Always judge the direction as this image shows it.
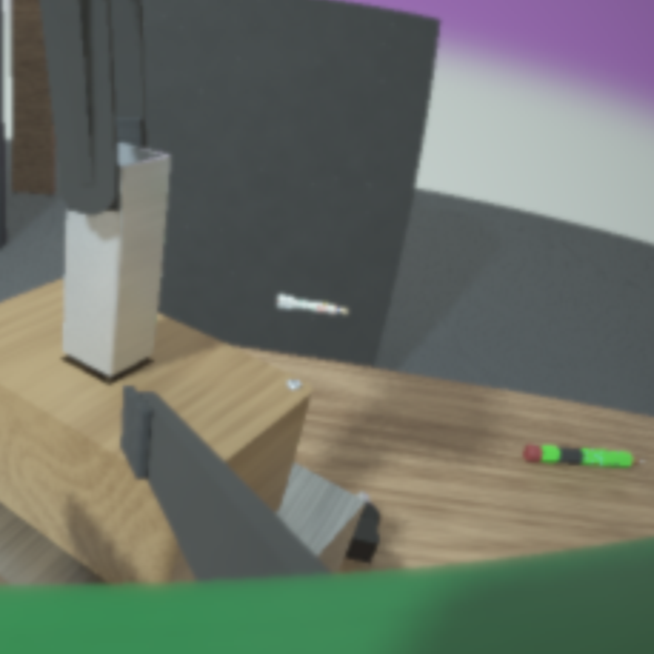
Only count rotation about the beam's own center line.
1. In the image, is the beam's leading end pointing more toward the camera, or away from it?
away
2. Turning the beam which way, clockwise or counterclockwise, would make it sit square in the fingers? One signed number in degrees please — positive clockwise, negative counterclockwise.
-26
